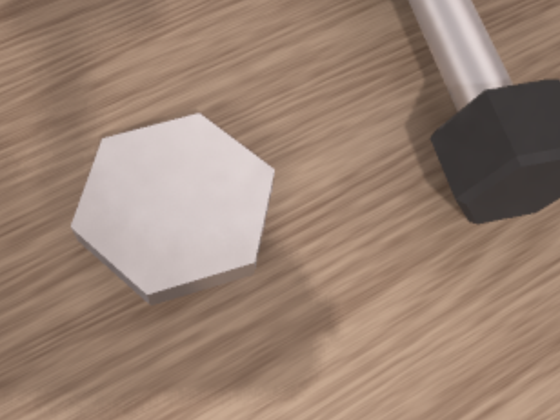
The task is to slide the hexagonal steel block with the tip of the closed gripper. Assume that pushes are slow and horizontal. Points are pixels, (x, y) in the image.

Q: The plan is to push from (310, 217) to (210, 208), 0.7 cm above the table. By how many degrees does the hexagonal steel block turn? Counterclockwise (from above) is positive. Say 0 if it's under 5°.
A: 0
